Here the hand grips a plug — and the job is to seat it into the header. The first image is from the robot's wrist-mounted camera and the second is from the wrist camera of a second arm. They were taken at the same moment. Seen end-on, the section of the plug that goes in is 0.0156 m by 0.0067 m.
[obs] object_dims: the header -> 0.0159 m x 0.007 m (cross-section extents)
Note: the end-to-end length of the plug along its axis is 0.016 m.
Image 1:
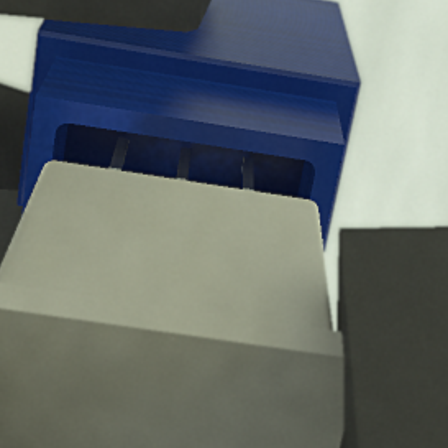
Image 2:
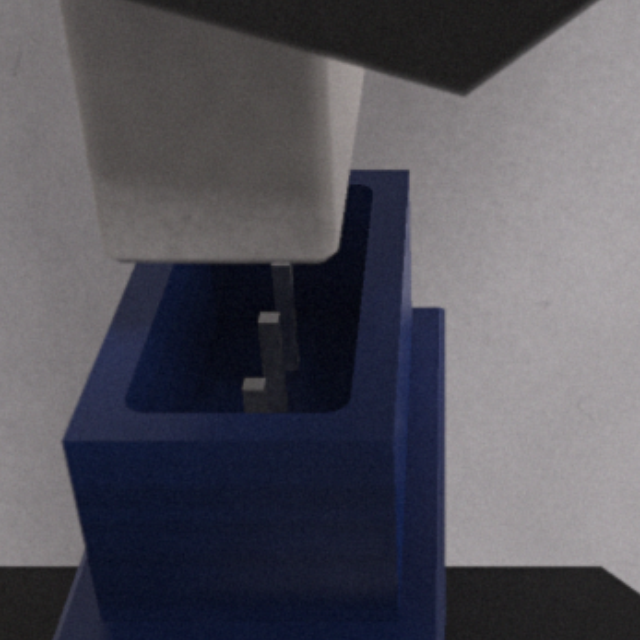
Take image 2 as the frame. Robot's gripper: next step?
It's lined up and straight, so slide it straight in.
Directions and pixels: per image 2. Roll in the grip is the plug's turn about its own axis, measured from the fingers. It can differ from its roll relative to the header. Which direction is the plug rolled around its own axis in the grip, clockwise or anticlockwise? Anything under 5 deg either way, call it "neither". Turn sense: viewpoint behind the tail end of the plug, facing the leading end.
Clockwise
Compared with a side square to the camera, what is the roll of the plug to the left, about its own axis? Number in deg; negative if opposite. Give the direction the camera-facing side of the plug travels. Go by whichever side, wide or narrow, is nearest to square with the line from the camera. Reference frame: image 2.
9
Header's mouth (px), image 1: [179, 193]
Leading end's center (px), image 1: [175, 231]
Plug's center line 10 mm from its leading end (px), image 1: [161, 326]
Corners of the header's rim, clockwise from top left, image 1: [56, 121], [317, 162], [296, 263], [43, 225]
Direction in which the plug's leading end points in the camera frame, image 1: [-0.03, -0.33, 0.95]
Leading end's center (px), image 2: [253, 153]
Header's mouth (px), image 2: [265, 281]
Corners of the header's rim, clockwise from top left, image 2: [202, 184], [374, 184], [349, 413], [119, 413]
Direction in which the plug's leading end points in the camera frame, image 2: [0.00, 0.82, 0.57]
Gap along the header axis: 5 mm
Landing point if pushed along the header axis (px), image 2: [265, 281]
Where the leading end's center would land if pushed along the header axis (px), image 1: [180, 194]
